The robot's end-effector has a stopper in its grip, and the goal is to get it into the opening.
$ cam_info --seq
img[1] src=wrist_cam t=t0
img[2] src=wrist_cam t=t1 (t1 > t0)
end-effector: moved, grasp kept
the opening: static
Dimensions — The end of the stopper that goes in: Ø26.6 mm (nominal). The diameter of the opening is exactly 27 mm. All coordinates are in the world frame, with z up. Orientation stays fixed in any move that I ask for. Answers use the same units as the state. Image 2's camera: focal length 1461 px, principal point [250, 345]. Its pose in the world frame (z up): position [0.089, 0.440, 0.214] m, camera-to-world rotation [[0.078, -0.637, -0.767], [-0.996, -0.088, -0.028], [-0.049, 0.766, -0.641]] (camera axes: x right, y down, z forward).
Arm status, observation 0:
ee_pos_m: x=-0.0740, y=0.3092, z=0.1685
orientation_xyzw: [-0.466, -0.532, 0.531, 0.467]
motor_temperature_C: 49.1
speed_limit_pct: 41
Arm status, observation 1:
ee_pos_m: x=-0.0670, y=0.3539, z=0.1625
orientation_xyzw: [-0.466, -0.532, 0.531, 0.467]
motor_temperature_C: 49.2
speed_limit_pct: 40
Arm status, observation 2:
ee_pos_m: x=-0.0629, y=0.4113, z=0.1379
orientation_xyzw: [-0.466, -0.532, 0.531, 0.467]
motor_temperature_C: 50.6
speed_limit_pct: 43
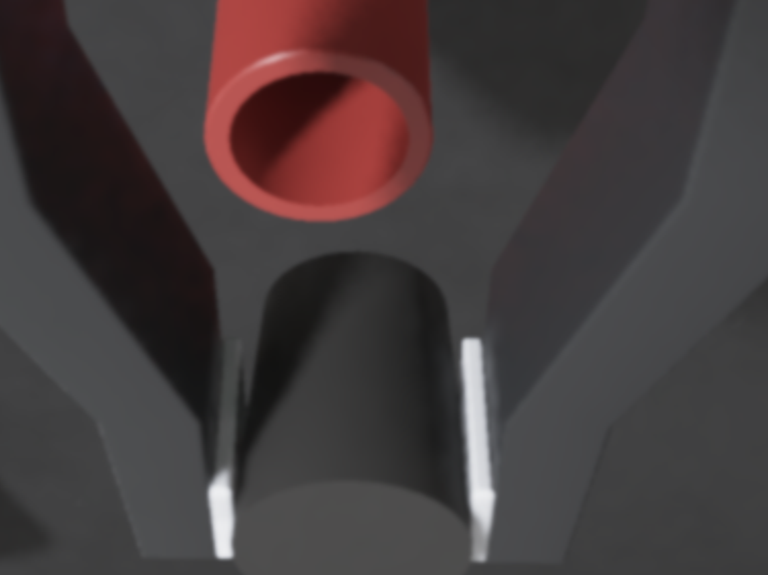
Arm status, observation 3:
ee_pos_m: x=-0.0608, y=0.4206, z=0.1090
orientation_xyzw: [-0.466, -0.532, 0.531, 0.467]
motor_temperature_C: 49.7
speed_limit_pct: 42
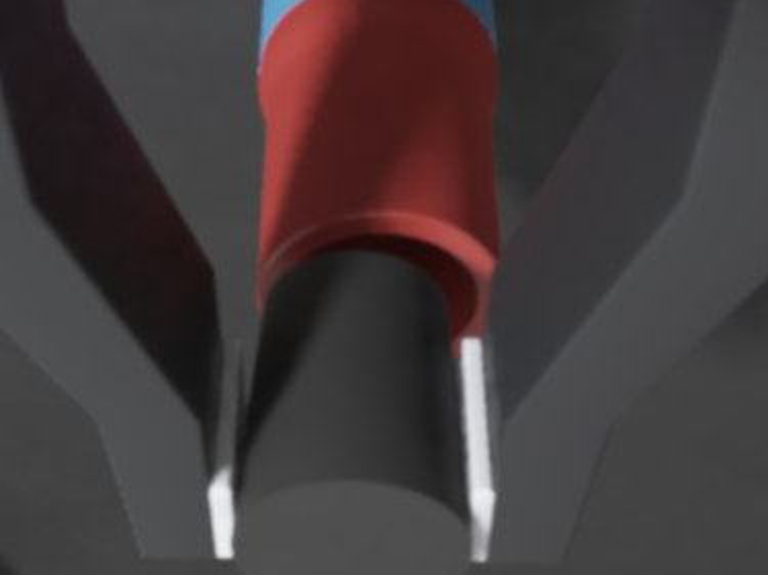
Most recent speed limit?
42%
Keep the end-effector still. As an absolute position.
x=-0.0608, y=0.4206, z=0.1090
